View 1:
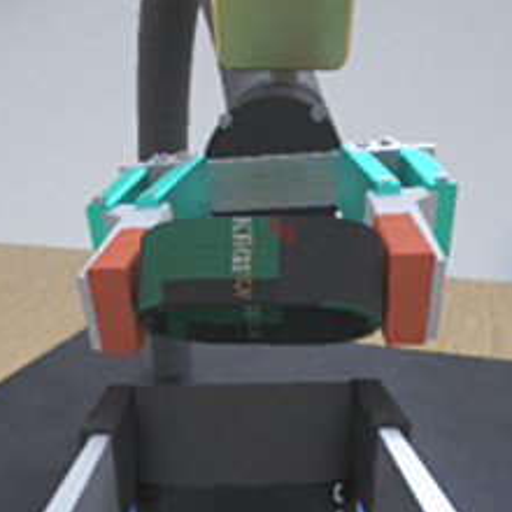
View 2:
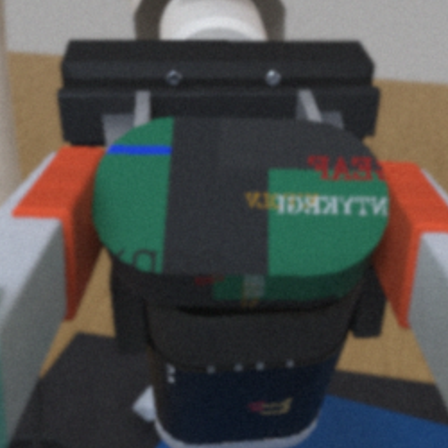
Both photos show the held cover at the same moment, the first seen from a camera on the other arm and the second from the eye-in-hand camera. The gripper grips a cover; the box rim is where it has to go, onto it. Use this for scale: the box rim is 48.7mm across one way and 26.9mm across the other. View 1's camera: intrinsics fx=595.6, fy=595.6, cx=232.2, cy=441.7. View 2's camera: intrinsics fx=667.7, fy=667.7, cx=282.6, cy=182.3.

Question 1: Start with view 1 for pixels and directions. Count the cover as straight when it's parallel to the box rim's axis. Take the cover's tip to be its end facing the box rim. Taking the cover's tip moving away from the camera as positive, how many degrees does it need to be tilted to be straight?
10°
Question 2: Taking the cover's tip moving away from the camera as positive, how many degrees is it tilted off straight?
-10°
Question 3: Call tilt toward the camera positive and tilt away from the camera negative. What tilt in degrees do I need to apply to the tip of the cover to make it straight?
-10°
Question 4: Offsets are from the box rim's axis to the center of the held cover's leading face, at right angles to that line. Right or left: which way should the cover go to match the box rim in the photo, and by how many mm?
Left, 4 mm
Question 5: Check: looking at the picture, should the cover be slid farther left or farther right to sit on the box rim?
Farther left
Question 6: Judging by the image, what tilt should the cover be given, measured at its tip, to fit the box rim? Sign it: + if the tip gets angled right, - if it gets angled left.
3°
